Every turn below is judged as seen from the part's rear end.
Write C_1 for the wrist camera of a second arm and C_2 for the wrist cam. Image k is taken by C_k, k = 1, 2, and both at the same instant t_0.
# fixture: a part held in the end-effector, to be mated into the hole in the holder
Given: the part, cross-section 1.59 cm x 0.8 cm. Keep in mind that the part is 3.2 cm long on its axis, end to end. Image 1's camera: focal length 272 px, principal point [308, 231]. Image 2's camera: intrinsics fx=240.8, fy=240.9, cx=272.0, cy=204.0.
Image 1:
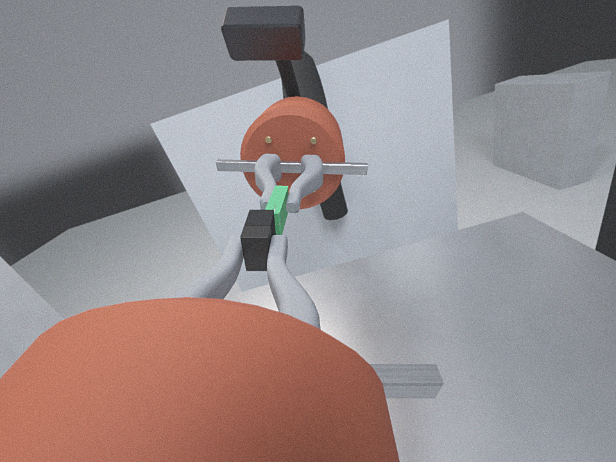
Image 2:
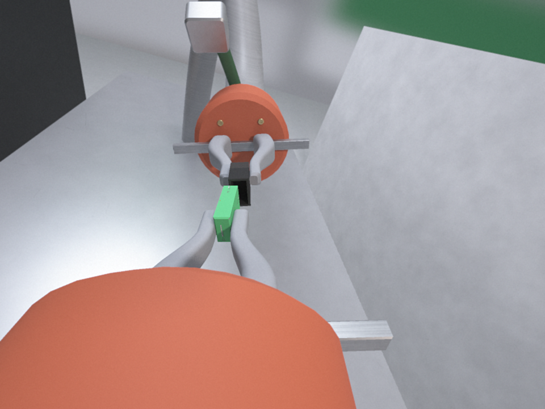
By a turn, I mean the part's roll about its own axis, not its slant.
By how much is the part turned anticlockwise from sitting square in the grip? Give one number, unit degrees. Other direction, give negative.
0
